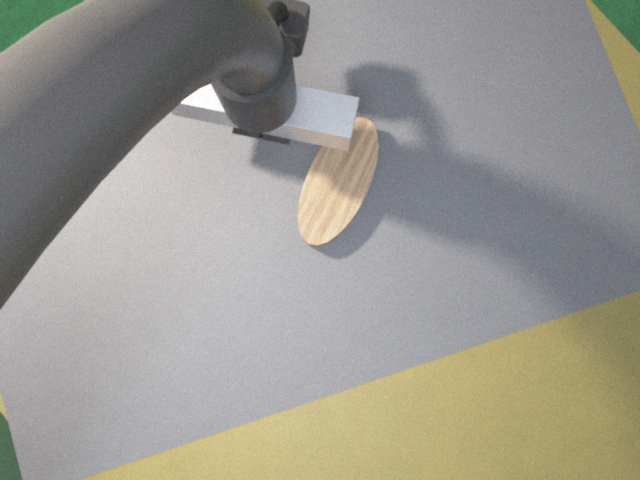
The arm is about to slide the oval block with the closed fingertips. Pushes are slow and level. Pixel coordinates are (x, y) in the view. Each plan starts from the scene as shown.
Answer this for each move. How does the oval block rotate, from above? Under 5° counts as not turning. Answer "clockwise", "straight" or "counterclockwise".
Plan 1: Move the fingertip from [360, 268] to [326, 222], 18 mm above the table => clockwise
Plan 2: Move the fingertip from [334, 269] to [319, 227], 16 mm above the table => clockwise
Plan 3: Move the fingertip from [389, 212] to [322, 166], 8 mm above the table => counterclockwise
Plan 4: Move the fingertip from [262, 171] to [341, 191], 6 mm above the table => counterclockwise
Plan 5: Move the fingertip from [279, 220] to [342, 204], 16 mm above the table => counterclockwise
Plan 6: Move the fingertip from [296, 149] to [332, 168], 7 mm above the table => clockwise
